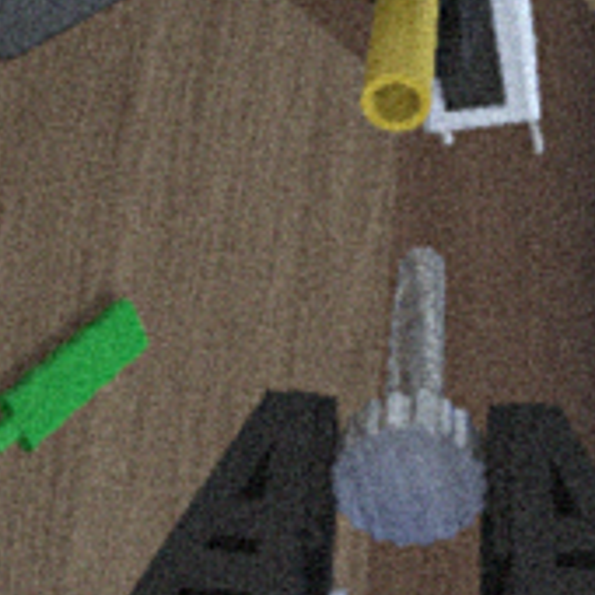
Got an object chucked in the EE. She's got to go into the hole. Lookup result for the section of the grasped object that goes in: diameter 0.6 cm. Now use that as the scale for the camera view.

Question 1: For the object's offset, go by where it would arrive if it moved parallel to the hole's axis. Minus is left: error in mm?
4.7 mm
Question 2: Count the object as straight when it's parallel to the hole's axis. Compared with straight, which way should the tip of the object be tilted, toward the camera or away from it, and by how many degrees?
Toward the camera, 18°
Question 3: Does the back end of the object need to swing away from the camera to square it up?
Yes
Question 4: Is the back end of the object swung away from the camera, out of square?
No
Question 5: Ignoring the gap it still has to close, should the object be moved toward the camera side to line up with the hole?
Yes
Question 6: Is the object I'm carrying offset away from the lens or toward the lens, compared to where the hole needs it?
It's offset away from the lens.
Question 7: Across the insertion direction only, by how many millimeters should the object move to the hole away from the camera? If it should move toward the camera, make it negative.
-16.1 mm
